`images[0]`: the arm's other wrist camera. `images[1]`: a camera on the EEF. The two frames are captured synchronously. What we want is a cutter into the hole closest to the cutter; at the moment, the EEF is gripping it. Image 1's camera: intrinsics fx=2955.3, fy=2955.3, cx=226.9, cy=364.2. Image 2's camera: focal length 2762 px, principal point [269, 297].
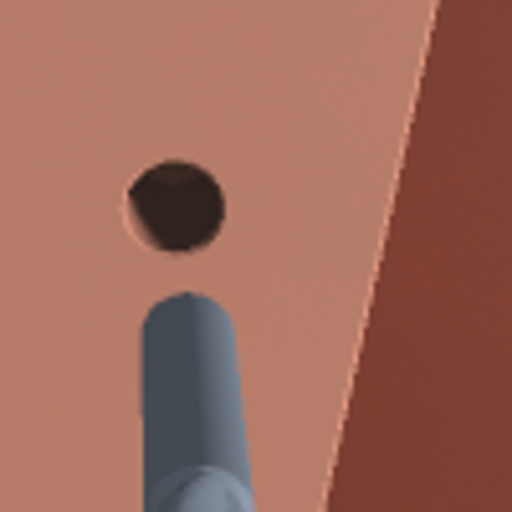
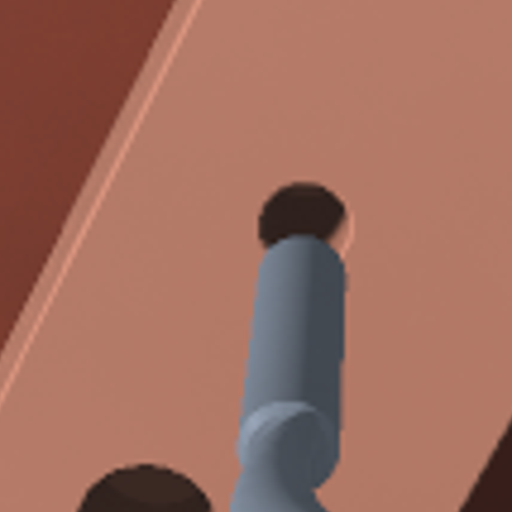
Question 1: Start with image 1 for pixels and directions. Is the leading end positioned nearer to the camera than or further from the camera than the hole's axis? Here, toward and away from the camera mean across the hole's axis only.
further
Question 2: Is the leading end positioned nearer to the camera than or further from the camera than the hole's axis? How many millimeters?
3.7 mm further
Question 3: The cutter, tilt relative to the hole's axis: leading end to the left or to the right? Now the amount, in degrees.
1.1° left
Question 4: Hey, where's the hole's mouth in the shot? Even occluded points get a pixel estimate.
[173, 208]
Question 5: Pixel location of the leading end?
[187, 334]
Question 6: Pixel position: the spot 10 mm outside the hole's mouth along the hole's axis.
[173, 241]
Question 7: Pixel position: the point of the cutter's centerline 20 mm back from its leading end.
[193, 417]
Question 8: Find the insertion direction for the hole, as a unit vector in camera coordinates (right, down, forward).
[-0.02, -0.35, 0.94]
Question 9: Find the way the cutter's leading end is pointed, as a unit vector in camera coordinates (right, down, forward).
[-0.04, -0.35, 0.94]
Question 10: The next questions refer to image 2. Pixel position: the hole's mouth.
[305, 227]
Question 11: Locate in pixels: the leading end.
[302, 274]
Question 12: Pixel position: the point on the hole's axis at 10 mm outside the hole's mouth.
[305, 260]
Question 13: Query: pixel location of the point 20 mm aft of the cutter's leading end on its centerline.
[296, 354]
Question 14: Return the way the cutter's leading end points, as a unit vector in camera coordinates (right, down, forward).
[0.04, -0.35, 0.94]
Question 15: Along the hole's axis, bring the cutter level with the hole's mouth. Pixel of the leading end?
[303, 190]
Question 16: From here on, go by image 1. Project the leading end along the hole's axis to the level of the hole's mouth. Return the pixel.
[186, 245]
